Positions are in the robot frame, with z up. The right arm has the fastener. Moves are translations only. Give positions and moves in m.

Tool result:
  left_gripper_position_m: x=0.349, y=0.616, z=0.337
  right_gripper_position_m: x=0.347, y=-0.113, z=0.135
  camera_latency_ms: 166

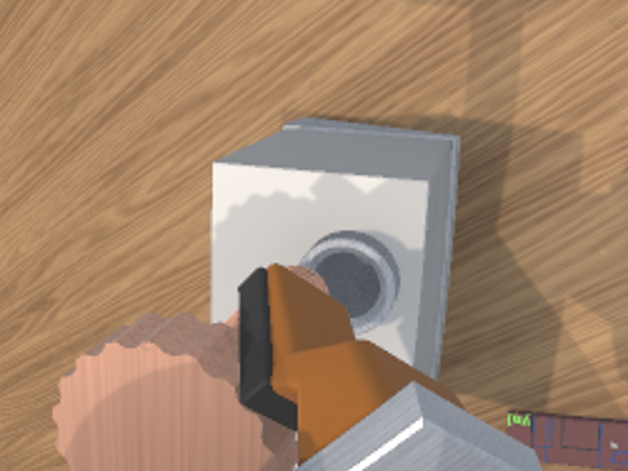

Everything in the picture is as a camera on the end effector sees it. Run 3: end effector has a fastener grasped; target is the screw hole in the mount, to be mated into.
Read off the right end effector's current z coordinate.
0.135
